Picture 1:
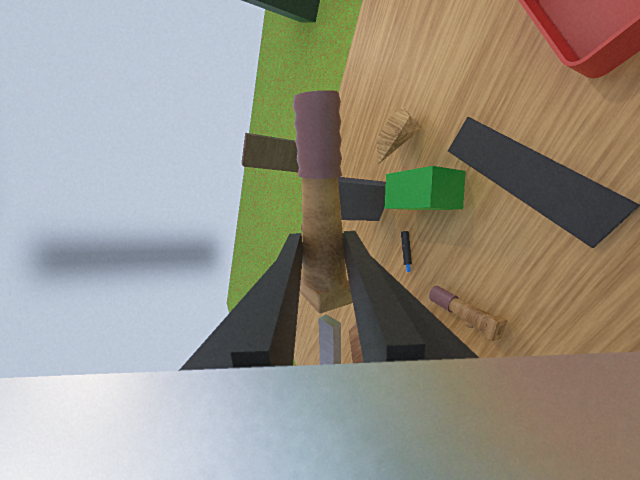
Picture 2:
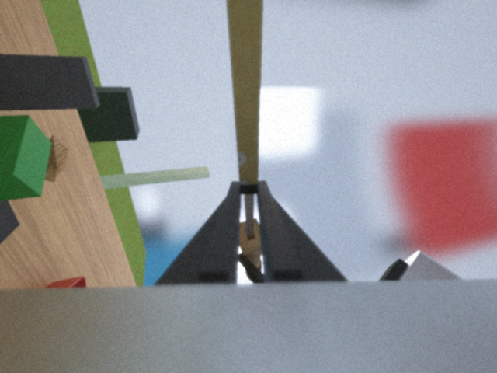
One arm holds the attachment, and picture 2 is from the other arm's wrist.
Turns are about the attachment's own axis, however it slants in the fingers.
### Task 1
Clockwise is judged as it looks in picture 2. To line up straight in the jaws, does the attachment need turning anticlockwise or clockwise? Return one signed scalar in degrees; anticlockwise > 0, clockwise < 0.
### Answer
26.4
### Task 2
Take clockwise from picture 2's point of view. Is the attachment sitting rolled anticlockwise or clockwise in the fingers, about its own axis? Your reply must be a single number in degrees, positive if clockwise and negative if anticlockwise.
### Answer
26.4
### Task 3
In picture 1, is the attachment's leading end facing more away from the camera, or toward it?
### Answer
away
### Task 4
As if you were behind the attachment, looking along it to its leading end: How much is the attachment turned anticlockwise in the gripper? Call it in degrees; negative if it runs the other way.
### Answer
26.4
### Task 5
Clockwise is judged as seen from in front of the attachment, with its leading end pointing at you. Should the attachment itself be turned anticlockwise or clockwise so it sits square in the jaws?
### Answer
anticlockwise
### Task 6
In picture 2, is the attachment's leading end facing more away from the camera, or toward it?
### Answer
toward
